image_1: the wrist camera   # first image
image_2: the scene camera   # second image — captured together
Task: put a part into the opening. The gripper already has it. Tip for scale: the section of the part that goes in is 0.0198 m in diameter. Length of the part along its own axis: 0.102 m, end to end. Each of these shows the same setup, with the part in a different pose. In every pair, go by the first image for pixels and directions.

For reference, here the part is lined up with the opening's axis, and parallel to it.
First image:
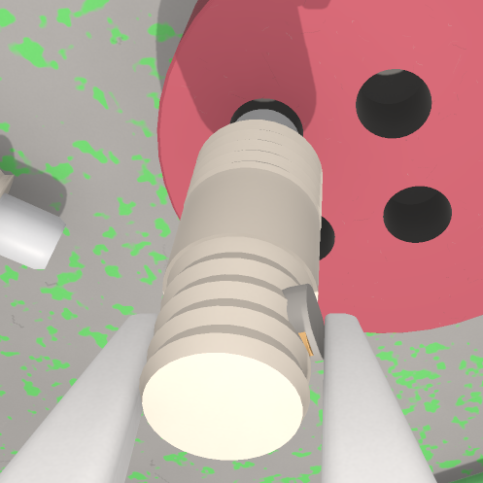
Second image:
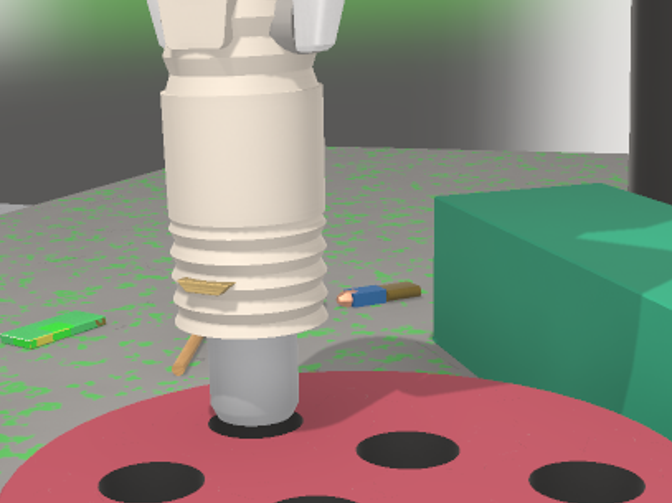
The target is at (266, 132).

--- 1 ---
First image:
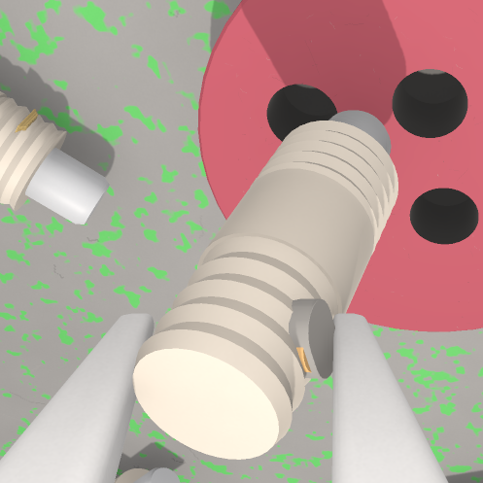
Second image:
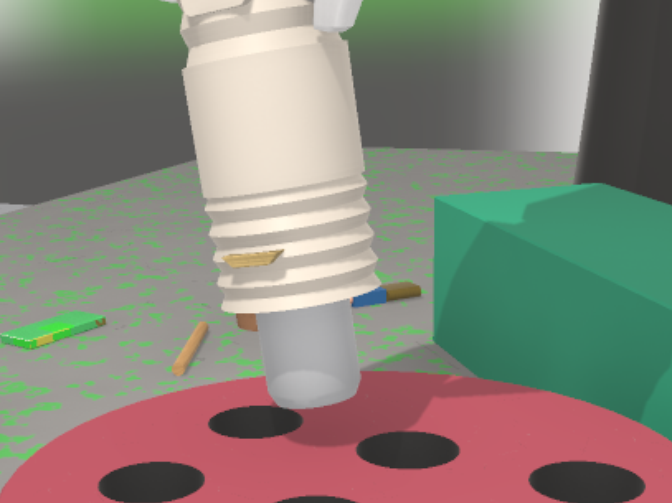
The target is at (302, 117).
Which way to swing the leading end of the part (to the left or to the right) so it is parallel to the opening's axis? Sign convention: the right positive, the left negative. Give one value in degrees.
-8
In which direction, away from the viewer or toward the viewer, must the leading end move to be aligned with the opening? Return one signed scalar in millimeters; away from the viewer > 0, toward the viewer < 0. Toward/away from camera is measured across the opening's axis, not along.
5.1
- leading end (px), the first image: (359, 137)
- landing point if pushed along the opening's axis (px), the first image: (363, 121)

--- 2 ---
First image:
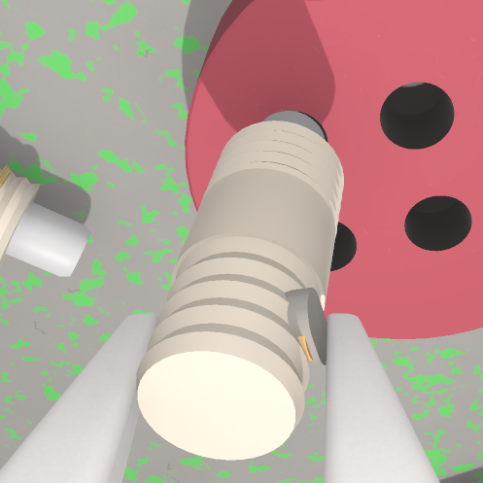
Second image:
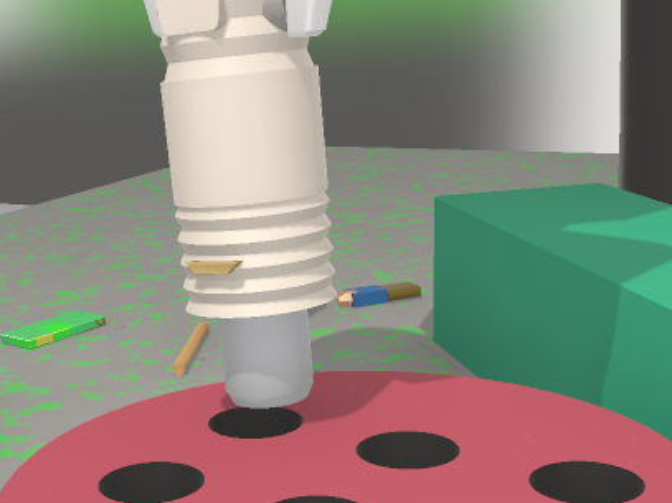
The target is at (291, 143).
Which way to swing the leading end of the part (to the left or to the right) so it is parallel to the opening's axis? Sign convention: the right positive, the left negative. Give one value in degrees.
-5
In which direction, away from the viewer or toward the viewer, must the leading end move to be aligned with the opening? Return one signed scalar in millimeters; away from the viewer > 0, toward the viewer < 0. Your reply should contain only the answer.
4.5
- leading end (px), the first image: (292, 137)
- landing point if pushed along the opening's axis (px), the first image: (292, 129)

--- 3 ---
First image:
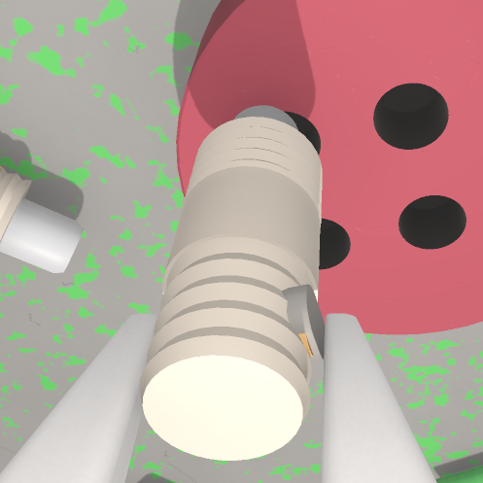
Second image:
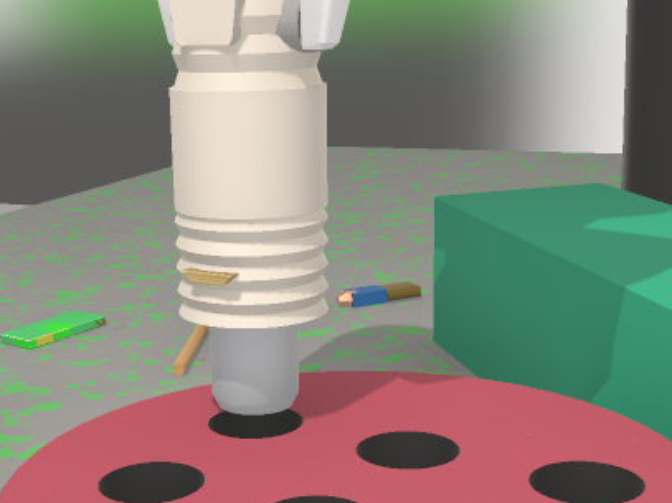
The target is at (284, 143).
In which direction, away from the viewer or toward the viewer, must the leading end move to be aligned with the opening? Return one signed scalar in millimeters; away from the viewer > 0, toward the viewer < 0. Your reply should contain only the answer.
4.2
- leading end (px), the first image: (265, 132)
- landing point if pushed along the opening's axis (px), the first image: (265, 128)
